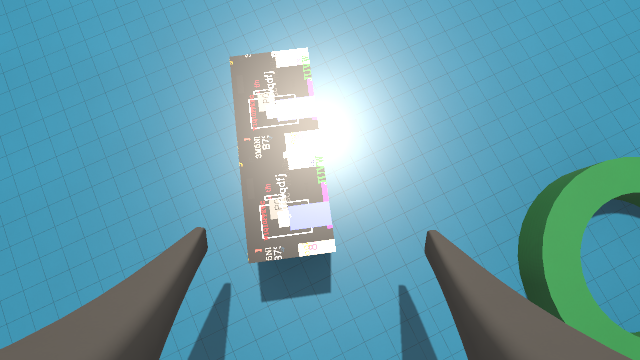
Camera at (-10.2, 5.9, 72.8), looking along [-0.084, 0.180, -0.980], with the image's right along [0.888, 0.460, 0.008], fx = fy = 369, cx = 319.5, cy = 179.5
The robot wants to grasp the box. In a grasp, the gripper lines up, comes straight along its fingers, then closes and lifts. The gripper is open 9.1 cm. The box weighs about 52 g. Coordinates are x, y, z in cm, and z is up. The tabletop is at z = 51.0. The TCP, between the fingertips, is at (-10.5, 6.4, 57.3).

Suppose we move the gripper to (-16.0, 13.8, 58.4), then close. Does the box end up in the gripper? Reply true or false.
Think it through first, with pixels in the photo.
Open fingertips: (178, 26) and (387, 29)
Their height above the table: 7.4 cm
Way in: clear.
Between the pads: nothing. They close 2.5 cm to the side of it.
Answer: false
